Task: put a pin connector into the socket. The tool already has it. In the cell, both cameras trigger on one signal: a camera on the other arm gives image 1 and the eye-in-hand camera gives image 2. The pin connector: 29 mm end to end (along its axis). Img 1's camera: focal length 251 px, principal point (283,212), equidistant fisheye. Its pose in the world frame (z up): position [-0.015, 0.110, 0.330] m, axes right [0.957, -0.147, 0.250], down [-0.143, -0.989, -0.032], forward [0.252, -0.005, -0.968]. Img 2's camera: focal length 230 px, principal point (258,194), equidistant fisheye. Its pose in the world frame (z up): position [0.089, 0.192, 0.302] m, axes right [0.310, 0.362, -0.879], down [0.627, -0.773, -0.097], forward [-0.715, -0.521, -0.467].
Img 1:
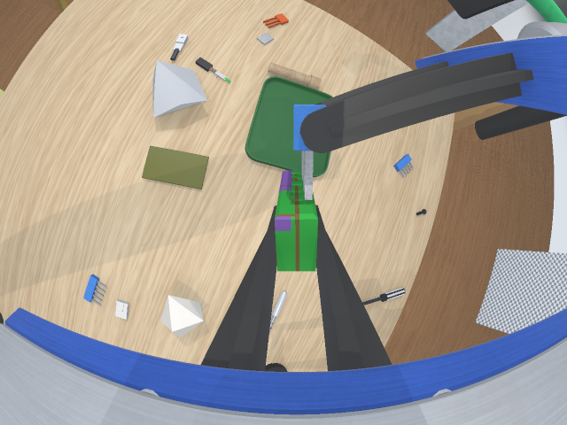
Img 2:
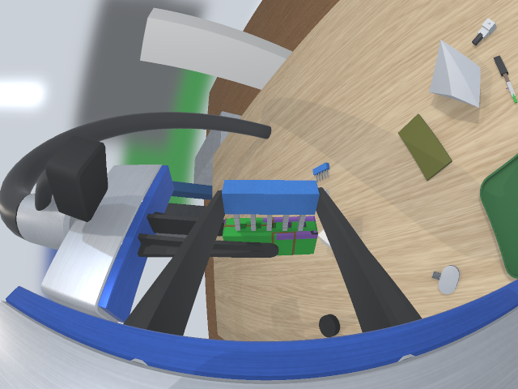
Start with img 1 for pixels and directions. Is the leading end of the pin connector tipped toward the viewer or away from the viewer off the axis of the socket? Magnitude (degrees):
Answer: toward, 3°
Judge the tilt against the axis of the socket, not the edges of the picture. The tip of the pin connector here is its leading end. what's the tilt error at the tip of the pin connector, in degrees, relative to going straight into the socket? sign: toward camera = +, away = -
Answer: +3°
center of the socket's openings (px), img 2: (272,225)
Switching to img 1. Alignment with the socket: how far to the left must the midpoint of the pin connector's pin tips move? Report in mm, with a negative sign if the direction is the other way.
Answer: 3.7
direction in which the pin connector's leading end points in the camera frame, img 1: [0.02, 0.92, 0.38]
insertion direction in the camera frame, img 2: [0.05, 0.74, 0.67]
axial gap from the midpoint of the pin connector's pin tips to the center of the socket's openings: 1.0 mm
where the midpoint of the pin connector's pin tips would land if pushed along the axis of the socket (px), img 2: (269,230)
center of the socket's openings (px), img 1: (296,185)
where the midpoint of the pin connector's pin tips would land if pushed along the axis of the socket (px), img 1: (306,187)
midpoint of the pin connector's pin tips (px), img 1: (306,184)
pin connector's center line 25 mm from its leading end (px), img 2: (270,193)
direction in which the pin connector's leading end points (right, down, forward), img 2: [0.01, 0.74, 0.68]
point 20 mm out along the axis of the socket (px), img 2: (272,197)
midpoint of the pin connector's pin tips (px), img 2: (269,229)
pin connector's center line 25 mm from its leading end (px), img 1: (306,117)
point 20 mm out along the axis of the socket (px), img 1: (295,133)
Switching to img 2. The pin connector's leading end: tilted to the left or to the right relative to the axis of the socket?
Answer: left
